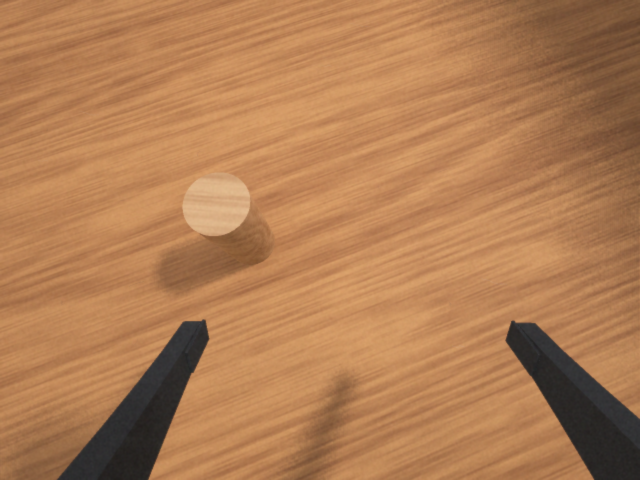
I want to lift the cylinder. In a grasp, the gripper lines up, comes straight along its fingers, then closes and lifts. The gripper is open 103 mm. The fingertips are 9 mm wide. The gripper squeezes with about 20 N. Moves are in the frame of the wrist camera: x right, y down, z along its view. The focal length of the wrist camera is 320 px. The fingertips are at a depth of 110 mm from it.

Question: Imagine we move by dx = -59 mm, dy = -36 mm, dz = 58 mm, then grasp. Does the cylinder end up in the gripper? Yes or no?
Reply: Yes

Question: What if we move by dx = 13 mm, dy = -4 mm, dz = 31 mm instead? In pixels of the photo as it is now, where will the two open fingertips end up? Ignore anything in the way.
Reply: [261, 299] and [496, 300]

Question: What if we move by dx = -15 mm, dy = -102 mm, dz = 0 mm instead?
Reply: [164, 36] and [463, 32]
